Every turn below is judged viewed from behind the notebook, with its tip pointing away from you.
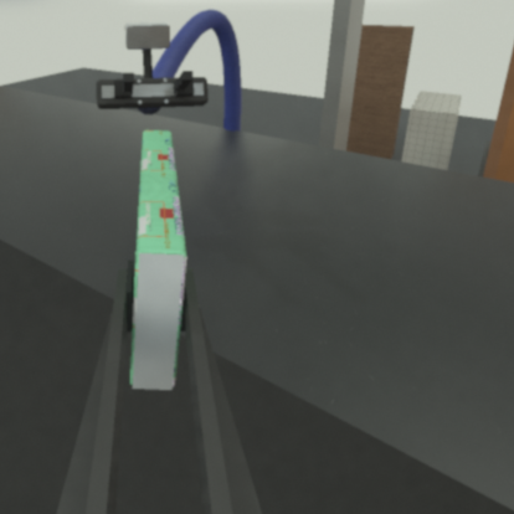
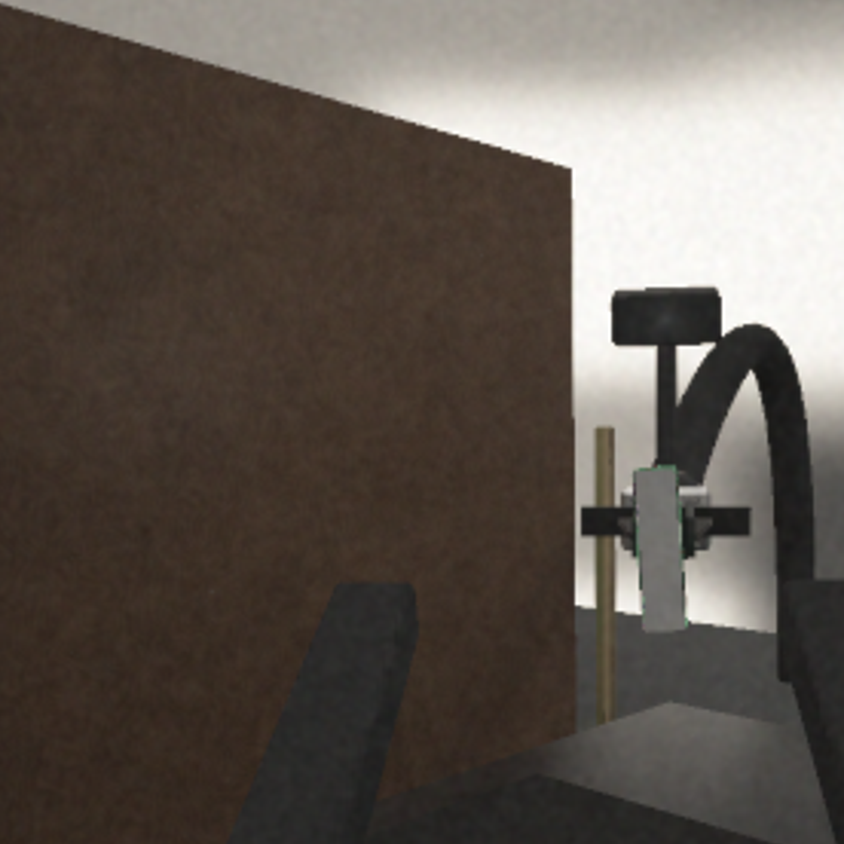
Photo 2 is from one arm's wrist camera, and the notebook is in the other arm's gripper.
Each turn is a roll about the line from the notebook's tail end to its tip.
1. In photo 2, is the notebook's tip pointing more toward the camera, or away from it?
Toward
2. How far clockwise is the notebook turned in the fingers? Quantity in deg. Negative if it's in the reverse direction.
+4
